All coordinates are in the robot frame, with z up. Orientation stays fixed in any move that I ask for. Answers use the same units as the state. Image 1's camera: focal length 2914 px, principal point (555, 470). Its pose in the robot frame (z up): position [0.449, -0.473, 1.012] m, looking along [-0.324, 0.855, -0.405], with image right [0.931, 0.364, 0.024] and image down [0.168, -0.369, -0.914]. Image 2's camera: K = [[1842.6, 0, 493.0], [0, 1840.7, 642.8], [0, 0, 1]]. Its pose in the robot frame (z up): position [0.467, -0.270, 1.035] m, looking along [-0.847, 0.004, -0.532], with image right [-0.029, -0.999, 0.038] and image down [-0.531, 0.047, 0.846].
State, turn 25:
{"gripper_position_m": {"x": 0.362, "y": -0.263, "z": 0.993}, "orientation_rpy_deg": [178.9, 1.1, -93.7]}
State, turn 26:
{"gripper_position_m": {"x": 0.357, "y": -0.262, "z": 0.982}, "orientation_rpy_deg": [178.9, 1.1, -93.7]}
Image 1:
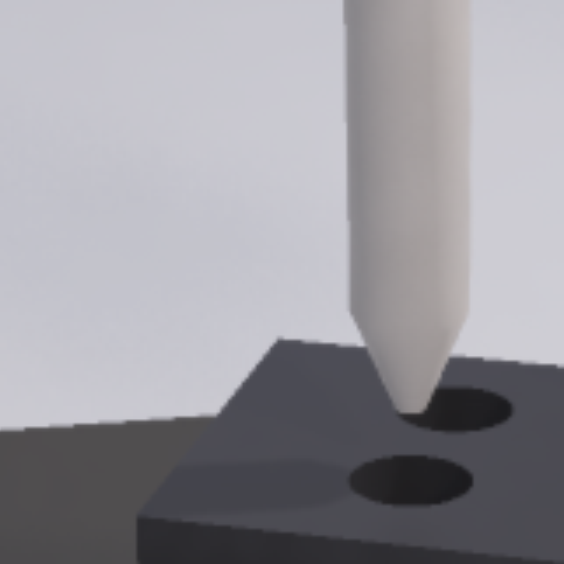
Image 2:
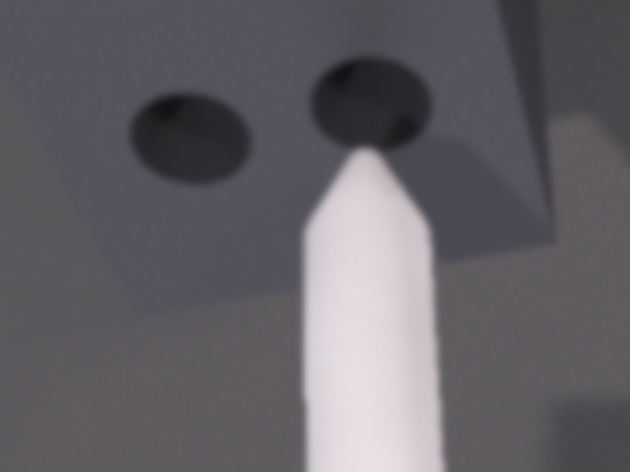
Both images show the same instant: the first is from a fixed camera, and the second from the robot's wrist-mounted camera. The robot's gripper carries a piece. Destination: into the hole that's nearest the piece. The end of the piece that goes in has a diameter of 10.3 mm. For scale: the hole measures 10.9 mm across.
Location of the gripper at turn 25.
{"x": 0.362, "y": -0.263, "z": 0.993}
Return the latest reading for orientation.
[178.9, 1.1, -93.7]
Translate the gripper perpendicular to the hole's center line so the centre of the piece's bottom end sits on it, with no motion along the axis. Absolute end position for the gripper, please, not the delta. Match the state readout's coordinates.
{"x": 0.357, "y": -0.263, "z": 0.982}
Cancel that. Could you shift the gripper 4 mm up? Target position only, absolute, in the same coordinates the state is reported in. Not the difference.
{"x": 0.357, "y": -0.262, "z": 0.986}
